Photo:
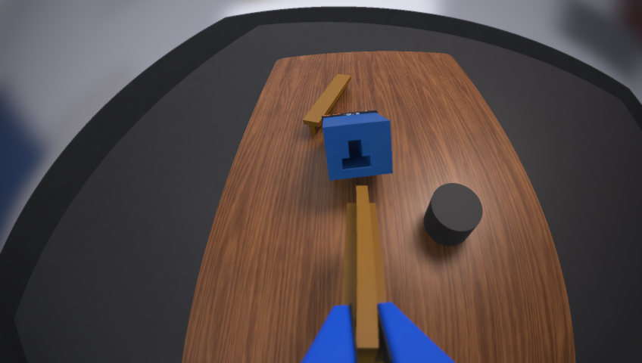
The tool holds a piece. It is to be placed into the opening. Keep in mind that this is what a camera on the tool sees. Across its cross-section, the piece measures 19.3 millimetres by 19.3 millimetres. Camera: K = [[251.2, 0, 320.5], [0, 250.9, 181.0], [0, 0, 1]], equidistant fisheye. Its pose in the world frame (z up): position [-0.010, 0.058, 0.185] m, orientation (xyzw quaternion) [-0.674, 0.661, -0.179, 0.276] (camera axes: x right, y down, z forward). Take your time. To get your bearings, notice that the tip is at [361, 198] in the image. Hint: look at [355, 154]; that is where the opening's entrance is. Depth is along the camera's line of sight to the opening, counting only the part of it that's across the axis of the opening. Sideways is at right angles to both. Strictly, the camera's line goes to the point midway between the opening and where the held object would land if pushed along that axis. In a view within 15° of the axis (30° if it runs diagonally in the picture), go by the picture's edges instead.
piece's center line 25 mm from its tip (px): [362, 220]
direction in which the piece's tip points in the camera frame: [0.11, -0.46, 0.88]
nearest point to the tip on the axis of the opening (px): [361, 169]
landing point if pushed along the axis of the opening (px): [355, 179]
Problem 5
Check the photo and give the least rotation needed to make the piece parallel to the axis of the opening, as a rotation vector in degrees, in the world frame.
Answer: [2, 6, 5]
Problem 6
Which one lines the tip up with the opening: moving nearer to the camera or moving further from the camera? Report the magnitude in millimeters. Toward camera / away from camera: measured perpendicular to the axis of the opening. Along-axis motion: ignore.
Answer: 19 mm nearer
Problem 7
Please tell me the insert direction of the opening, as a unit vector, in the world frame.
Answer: [0.86, 0.09, -0.51]
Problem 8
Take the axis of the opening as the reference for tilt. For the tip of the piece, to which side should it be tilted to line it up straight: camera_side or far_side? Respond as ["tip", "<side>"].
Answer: ["tip", "far_side"]
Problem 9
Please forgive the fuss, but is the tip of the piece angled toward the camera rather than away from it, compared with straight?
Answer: Yes
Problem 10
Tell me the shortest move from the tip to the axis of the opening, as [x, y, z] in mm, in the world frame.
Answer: [10.4, -0.6, 17.6]
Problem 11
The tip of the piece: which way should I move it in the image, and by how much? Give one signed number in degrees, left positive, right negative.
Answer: 7°
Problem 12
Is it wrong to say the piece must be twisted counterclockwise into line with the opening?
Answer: No
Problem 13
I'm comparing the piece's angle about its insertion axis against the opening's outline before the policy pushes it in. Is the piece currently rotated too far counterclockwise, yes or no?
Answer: No.
